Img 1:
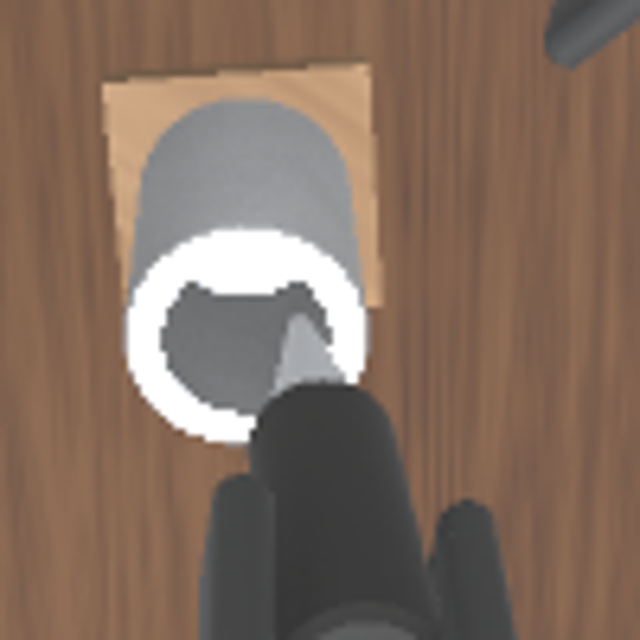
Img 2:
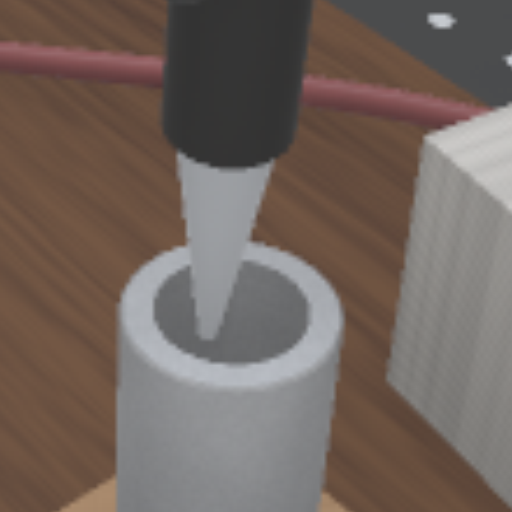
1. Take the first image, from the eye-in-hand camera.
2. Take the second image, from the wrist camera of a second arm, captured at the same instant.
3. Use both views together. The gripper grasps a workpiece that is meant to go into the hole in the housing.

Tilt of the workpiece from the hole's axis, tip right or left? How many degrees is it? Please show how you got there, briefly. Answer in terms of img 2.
Tip at (207, 332)
30 mm back along its center line: (229, 112)
If it were straight, that would be at (222, 93)
The difference has a component of 8.8 px right
At about 10.93 px/mm, that's 8.8 / 10.93 = 0.8 mm
Its tail end leans asin(0.8 / 30) = 2° that way, so its tip points left
Answer: left, 2 degrees
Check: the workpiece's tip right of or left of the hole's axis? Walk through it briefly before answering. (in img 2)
Tip at (207, 332), hole at (231, 310)
Gap along the axis ≈ 1.3 mm
Pushed straight in, it lands at (207, 341)
Its miss has a component of 22.1 px left
Scale that way ≈ 9.57 px/mm
Offset = 22.1 / 9.57 = 2.3 mm
Answer: left
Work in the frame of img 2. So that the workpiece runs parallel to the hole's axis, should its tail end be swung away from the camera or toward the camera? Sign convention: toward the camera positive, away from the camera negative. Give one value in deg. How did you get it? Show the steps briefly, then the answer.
Tip at (207, 332)
30 mm back along its center line: (229, 112)
If it were straight, that would be at (222, 93)
The difference has a component of 16.8 px toward the camera
At about 6.29 px/mm, that's 16.8 / 6.29 = 2.7 mm
Its tail end leans asin(2.7 / 30) = 5° that way, so its tip points away from the camera
Answer: -5
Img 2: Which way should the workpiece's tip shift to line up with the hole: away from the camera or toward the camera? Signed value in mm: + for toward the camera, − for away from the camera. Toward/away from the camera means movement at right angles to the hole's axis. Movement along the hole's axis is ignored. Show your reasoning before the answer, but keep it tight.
Img 2: tip at (207, 332), hole at (231, 310)
Img 1: tip at (299, 324), hole at (246, 339)
Let g be the gap along the axis, d the offset away from img 2's camera, and s the offset to the right in img 2
s ≈ -2.3 mm
In img 2 it looks -2.5 mm out along the axis: 0.74 g + 0.67 d + 0.01 s = -2.5
In img 1 it looks 5.1 mm across the axis (right is positive): -0.67 d - 0.75 s = 5.1
Solving: g = 1.2 mm, d = -5.0 mm
Answer: -5.0
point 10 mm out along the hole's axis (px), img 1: (246, 387)
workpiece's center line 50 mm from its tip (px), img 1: (342, 566)
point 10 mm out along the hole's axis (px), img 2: (236, 237)
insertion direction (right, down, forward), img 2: [-0.03, 0.71, 0.71]
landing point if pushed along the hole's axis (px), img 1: (299, 318)
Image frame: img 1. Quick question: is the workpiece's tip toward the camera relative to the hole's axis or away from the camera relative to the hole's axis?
toward
